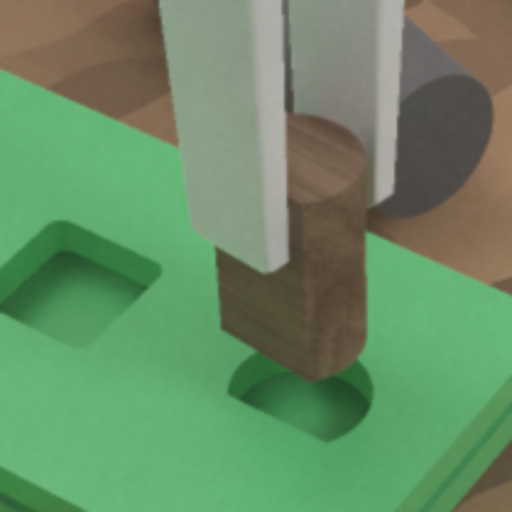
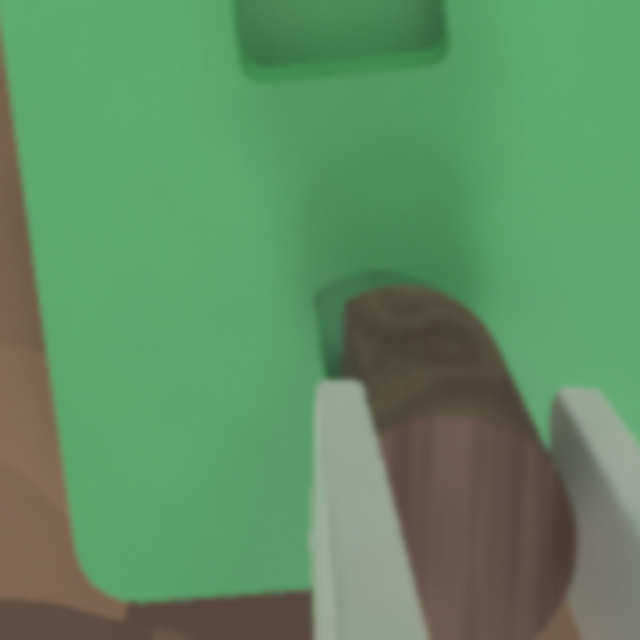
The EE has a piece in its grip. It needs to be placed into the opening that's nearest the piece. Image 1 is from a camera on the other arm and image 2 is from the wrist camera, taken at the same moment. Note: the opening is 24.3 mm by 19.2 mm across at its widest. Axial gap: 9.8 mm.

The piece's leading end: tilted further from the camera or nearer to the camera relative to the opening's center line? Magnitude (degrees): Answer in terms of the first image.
6° nearer
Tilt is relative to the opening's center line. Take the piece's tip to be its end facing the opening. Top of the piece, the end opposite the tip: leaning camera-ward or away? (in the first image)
Away
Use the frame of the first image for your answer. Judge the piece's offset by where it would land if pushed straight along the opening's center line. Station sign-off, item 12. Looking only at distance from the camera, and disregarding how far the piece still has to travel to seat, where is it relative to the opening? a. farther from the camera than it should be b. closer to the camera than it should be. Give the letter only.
a
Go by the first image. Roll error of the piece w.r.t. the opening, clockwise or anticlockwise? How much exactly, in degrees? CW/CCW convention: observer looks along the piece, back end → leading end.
9° clockwise
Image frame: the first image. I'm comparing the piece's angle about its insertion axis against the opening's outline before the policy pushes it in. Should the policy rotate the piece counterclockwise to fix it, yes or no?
Yes.
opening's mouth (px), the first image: (300, 392)
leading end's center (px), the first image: (293, 335)
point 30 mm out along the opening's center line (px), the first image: (293, 249)
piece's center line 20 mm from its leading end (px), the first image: (289, 229)
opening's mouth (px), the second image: (382, 368)
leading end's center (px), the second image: (401, 389)
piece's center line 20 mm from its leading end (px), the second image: (427, 477)
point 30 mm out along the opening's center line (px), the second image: (395, 513)
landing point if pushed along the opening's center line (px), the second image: (396, 348)
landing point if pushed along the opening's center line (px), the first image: (295, 379)
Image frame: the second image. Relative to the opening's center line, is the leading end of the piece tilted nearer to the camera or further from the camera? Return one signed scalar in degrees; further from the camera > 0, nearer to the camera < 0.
3
